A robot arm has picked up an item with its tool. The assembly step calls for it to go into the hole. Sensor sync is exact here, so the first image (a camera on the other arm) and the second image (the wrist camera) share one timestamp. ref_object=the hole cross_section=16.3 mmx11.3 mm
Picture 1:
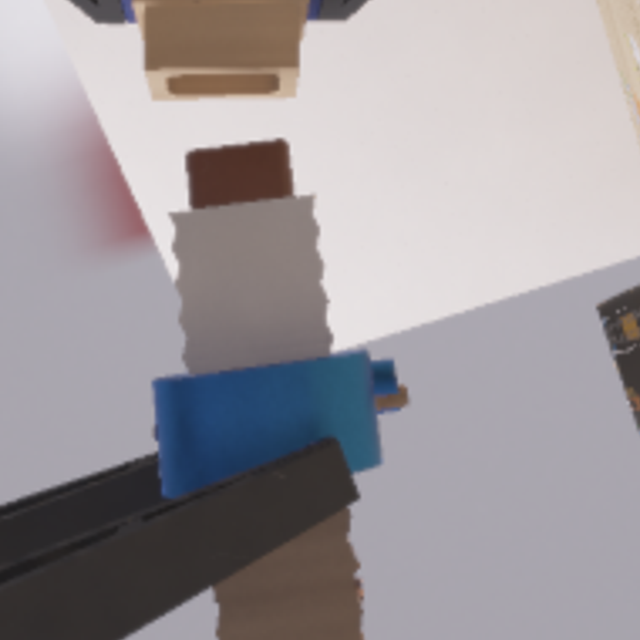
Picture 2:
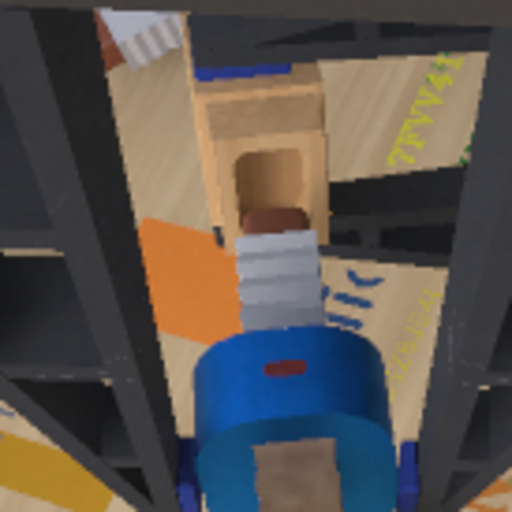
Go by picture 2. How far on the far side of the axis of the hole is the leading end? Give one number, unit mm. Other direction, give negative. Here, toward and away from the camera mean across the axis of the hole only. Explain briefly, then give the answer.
Picture 2: leading end at (279, 243), hole at (273, 194)
Picture 1: leading end at (237, 148), hole at (223, 84)
Let g be the gap along the axis, d the offset away from picture 2's camera, and s the offset to the right in picture 2
s ≈ -0.7 mm
In picture 2 it looks 7.1 mm out along the axis: 0.61 g + 0.79 d = 7.1
In picture 1 it looks 9.1 mm out along the axis: 0.96 g - 0.03 d - 0.27 s = 9.1
Solving: g = 9.3 mm, d = 1.8 mm
So: 1.8

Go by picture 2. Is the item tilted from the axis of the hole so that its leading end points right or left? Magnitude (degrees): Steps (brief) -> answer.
Leading end at (279, 243)
30 mm back along its center line: (292, 397)
If it were straight, that would be at (308, 381)
The difference has a component of 18.8 px left
At about 7.22 px/mm, that's 18.8 / 7.22 = 2.6 mm
Its rear end leans asin(2.6 / 30) = 5° that way, so its leading end points right
So: Right, 5 degrees

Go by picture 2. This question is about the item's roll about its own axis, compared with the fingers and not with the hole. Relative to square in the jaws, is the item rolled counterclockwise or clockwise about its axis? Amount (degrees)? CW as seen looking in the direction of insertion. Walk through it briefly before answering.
Across its leading end, its midline runs from (248, 245) to (310, 240)
Square in the fingers, that would run from (248, 243) to (310, 242)
So it's rolled about 5° counterclockwise
So: Counterclockwise, 5 degrees

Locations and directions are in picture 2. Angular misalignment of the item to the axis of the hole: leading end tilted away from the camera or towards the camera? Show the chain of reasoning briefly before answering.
If it were straight, the item would be seen about 39° from end-on
It's seen about 45° from end-on
Its rear end leans 45 - 39 = 6° away from the camera, so its leading end points towards the camera
So: Towards

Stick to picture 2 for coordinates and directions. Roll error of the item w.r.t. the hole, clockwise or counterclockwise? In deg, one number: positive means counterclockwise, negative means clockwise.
3
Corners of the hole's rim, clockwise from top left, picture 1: (164, 75), (281, 73), (278, 94), (168, 96)
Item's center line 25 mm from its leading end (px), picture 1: (257, 325)
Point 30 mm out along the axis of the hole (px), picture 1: (226, 294)
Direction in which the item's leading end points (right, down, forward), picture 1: [-0.13, -0.97, 0.19]
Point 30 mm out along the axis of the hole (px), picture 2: (301, 326)
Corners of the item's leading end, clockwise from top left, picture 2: (242, 211), (305, 205), (314, 272), (254, 278)
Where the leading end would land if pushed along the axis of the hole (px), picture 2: (271, 204)
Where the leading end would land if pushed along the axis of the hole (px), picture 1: (236, 85)

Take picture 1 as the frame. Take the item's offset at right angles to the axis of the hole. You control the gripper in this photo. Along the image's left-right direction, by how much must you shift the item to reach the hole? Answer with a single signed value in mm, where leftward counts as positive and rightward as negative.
+1.8 mm

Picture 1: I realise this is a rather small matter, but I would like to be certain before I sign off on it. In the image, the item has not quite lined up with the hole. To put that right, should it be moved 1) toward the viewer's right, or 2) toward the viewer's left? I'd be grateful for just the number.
2
